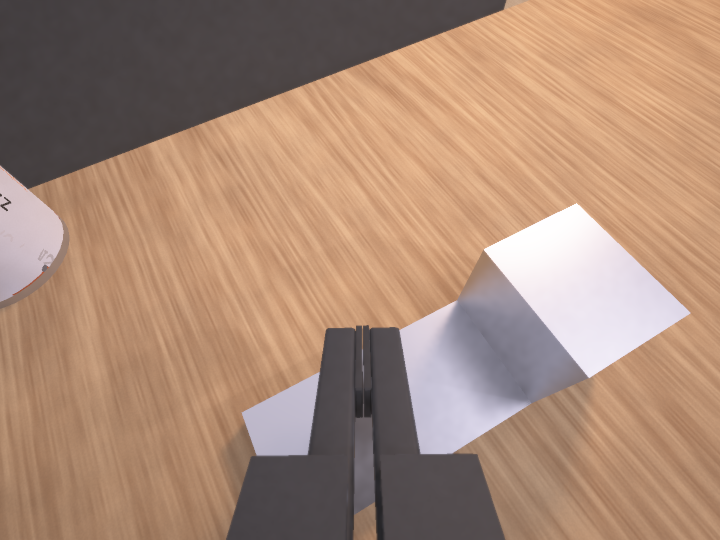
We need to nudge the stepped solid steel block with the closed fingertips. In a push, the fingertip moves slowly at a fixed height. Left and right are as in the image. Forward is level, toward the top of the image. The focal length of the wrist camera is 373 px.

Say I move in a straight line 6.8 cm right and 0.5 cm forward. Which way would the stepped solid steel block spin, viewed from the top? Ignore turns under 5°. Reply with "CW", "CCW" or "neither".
neither

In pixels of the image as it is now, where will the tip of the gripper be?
(544, 324)

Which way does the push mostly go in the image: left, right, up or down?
right
